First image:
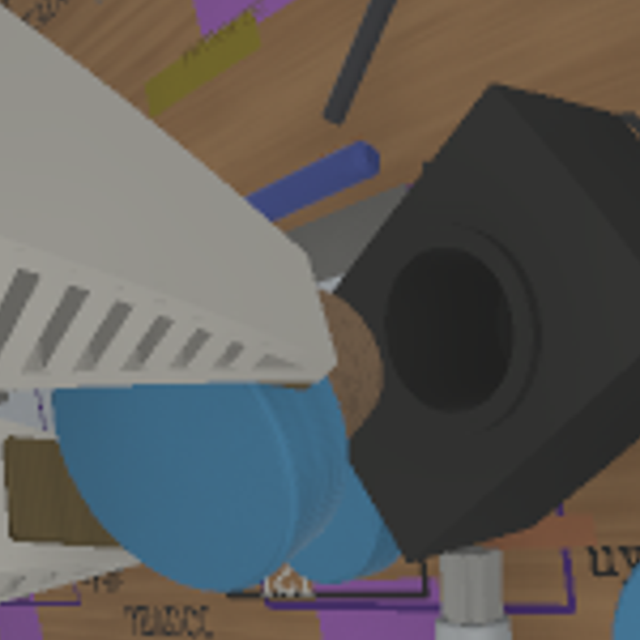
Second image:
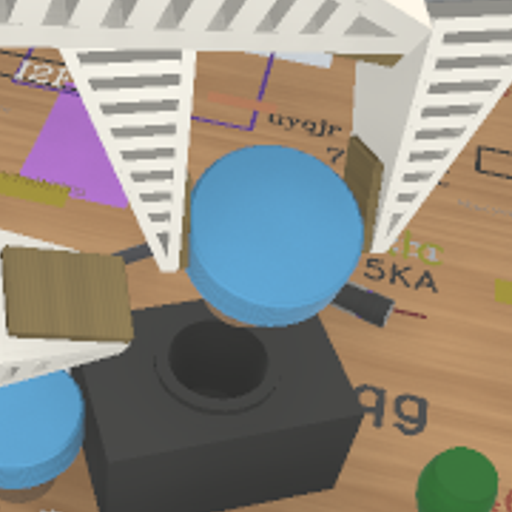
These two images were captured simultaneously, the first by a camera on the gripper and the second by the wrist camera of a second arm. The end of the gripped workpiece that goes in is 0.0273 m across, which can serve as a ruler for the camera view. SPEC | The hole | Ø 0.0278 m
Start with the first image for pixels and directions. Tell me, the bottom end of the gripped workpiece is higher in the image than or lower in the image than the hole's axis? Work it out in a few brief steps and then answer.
Leading end at [314, 358], hole at [446, 330]
Gap along the axis ≈ 33.6 mm
Pushed straight in, it lands at [463, 345]
Its miss has a component of 16.9 px down in the image
Scale that way ≈ 6.09 px/mm
Offset = 16.9 / 6.09 = 2.8 mm
=> Lower

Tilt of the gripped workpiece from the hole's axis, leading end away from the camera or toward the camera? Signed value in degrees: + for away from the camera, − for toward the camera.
+10

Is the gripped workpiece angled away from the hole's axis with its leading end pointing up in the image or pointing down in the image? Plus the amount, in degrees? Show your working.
Leading end at [314, 358]
30 mm back along its center line: [179, 445]
If it were straight, that would be at [136, 378]
The difference has a component of 70.0 px down in the image
At about 8.13 px/mm, that's 70.0 / 8.13 = 8.6 mm
Its tail end leans asin(8.6 / 30) = 17° that way, so its leading end points up in the image
=> Up, 17°

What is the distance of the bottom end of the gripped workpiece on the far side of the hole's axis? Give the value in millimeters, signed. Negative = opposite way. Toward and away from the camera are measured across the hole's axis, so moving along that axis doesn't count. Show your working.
The first image: leading end at [314, 358], hole at [446, 330]
The second image: leading end at [244, 285], hole at [218, 358]
Let g be the gap along the axis, d the offset away from the first image's camera, and s the offset downward in the first image
s ≈ 2.8 mm
In the first image it looks 18.7 mm out along the axis: 0.64 g + 0.77 d - 0.01 s = 18.7
In the second image it looks 2.9 mm across the axis (right is positive): -0.98 d - 0.18 s = 2.9
Solving: g = 33.4 mm, d = -3.5 mm
=> -3.5
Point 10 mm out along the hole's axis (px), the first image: [405, 332]
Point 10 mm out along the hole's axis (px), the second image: [222, 334]
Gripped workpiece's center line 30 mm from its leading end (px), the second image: [272, 229]
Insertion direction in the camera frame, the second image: [-0.05, 0.60, 0.80]
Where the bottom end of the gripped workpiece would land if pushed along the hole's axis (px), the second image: [227, 369]

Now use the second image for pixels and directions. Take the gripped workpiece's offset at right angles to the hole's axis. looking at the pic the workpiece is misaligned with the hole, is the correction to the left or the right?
to the left

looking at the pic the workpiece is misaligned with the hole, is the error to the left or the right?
to the right

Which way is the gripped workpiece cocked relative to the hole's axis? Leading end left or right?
Left

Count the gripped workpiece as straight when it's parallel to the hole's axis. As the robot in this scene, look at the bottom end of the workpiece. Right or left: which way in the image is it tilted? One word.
left
